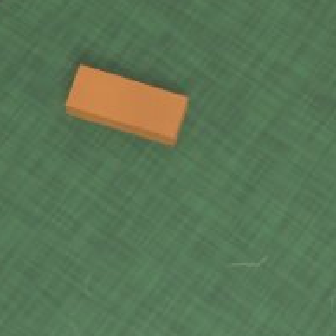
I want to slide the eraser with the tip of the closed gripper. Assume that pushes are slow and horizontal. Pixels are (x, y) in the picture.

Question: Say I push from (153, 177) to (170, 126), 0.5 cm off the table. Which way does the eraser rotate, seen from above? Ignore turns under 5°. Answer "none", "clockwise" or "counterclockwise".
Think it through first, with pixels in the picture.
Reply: In the picture, it goes mostly up.
The center of mass is at (127, 105).
The push's line passes right of the center of mass.
Pushing up, right of the center of mass, turns it counterclockwise.
Answer: counterclockwise
